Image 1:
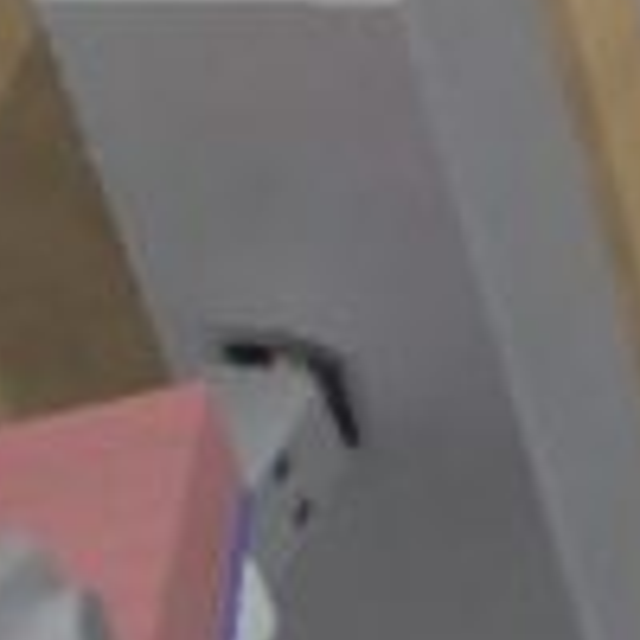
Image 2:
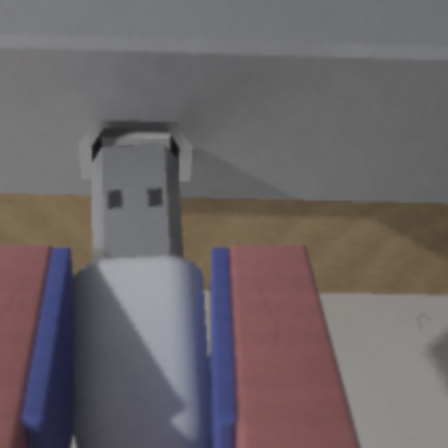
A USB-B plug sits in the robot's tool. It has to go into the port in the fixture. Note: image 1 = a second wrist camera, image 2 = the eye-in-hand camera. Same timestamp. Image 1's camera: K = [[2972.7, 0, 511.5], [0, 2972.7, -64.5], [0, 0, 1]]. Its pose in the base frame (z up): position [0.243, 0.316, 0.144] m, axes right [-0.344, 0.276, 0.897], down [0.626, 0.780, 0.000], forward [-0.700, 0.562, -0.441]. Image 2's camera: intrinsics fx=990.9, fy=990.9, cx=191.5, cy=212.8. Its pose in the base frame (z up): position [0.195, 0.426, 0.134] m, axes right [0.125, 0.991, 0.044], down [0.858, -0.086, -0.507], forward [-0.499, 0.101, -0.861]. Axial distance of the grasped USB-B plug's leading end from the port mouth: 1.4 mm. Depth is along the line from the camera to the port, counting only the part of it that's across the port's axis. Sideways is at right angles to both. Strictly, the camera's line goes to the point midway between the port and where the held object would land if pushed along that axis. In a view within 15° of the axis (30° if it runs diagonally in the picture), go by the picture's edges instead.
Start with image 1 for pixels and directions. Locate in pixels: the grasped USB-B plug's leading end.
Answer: (283, 416)
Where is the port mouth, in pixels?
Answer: (294, 400)
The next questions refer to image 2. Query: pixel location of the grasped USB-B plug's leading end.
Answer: (135, 164)
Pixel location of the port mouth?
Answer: (135, 151)
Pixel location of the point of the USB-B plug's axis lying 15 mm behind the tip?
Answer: (140, 313)
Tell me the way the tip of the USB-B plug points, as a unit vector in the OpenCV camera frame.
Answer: [-0.06, -0.88, 0.48]
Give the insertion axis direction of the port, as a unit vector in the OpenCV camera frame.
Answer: [0.00, -0.86, 0.51]
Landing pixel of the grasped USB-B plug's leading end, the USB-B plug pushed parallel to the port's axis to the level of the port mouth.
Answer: (135, 151)
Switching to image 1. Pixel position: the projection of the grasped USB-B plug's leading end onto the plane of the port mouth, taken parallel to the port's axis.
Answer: (294, 400)
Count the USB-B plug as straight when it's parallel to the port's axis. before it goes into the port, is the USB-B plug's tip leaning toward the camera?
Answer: yes
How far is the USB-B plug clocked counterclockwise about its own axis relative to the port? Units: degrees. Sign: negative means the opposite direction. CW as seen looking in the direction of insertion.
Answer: 2.5
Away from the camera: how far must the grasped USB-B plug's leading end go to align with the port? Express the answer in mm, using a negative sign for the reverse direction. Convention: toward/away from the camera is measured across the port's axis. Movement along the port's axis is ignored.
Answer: 0.0
